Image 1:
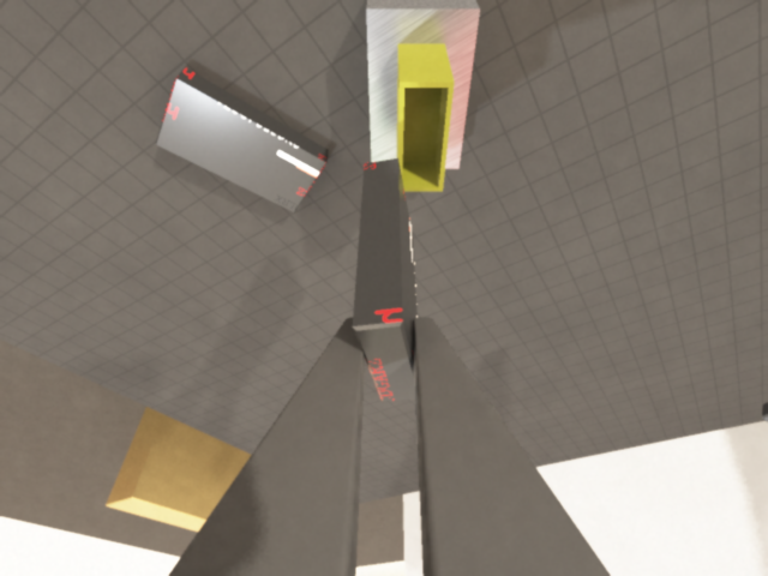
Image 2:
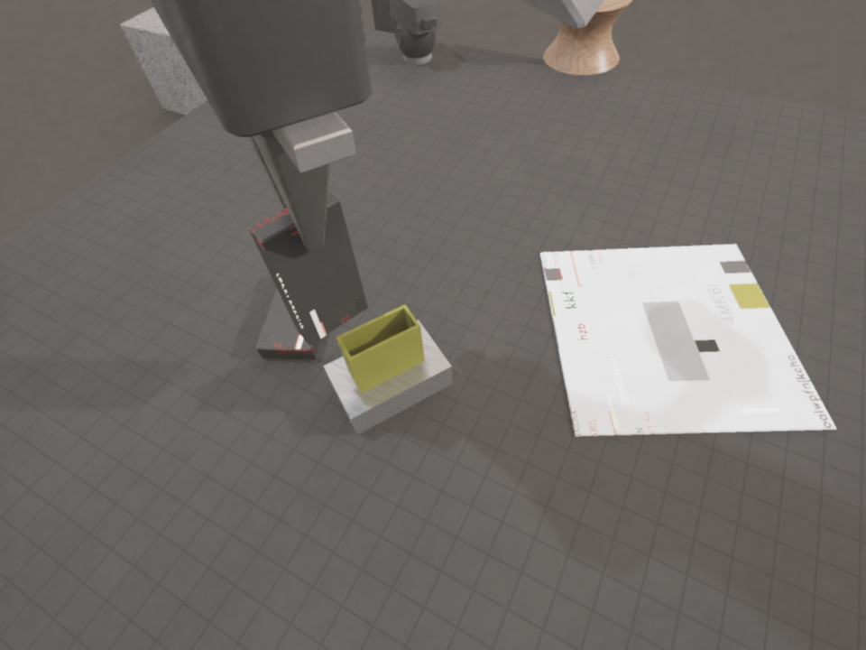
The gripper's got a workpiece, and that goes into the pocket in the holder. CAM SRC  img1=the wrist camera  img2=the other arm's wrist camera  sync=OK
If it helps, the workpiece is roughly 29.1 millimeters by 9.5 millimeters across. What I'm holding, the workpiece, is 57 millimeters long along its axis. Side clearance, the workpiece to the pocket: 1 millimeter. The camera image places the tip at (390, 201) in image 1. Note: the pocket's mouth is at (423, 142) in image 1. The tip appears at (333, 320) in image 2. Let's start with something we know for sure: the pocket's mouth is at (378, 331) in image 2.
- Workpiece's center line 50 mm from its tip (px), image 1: (390, 338)
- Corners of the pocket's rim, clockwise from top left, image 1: (404, 87), (448, 87), (438, 187), (402, 187)
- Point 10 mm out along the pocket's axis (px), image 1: (425, 160)
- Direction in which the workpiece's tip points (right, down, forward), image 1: [0.00, -0.73, 0.68]
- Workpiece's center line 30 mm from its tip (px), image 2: (315, 271)
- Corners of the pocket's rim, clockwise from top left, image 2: (340, 338), (403, 307), (416, 325), (350, 357)
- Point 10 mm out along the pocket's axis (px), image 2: (374, 317)
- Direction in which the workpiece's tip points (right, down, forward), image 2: [0.06, 0.60, 0.80]
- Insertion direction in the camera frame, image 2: [0.06, 0.60, 0.80]
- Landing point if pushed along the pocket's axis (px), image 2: (337, 331)
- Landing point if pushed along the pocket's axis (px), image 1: (390, 186)
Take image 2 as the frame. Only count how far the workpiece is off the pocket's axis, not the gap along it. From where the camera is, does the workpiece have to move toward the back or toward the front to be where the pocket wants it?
front
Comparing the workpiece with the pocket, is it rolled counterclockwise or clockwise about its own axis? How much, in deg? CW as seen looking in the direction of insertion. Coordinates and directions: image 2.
Counterclockwise, 10.1°
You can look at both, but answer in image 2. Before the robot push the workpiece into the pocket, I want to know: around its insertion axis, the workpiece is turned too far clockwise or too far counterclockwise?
Too far counterclockwise
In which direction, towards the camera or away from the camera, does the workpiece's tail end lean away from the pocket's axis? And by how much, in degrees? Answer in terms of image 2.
0.0°
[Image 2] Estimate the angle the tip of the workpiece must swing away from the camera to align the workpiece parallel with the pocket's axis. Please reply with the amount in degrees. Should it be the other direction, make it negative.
0.0
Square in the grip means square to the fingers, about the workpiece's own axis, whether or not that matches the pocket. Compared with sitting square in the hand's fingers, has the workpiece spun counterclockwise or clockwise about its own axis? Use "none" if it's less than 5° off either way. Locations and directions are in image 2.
Counterclockwise
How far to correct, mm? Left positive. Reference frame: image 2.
-17 mm
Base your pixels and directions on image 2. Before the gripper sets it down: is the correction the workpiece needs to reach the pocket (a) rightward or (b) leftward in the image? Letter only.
a
